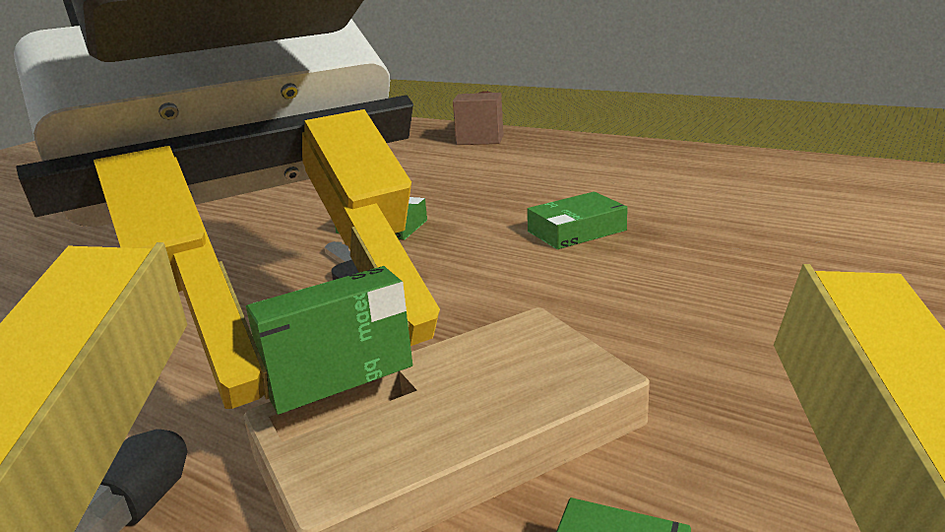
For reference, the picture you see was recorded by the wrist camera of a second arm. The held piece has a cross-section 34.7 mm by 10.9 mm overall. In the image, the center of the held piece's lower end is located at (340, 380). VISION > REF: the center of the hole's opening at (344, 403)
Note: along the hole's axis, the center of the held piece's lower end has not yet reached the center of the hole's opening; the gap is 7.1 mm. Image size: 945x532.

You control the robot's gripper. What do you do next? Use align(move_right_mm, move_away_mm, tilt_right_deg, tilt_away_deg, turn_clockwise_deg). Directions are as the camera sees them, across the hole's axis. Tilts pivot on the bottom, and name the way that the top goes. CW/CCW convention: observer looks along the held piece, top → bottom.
align(-0.1, 0.1, 0, 0, 0)
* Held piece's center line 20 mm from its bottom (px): (328, 309)
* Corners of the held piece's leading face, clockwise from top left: (265, 393), (395, 348), (413, 367), (277, 415)
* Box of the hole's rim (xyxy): [268, 369, 417, 442]
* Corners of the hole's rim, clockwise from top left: (268, 416), (398, 369), (417, 390), (281, 442)
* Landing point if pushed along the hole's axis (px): (344, 403)
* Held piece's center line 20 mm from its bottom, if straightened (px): (328, 309)
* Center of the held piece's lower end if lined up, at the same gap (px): (340, 379)
